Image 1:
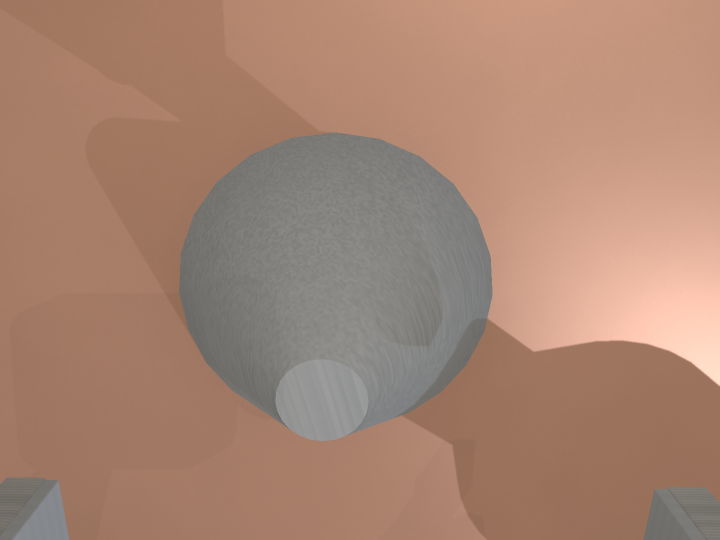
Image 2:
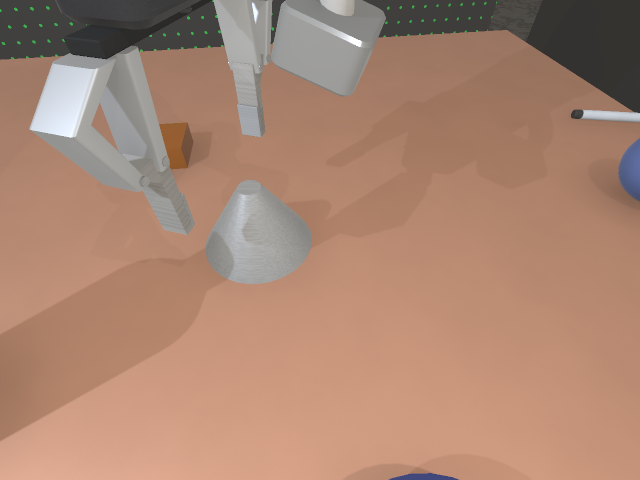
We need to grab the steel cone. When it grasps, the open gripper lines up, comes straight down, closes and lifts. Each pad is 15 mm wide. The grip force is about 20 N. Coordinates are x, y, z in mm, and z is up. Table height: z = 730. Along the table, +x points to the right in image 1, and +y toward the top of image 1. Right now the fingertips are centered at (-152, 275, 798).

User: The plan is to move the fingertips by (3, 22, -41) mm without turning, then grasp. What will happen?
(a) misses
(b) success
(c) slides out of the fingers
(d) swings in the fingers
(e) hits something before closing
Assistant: c

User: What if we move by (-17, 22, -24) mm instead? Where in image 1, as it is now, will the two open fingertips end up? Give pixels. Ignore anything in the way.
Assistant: (20, 332) and (512, 339)

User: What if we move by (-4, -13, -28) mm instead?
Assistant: (121, 471) and (554, 478)

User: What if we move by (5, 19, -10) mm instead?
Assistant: (107, 380) and (662, 388)

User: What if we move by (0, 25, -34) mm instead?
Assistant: (128, 297) and (586, 304)

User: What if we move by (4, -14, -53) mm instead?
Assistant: (194, 411) and (555, 416)

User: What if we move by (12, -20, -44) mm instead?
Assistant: (218, 453) and (595, 458)
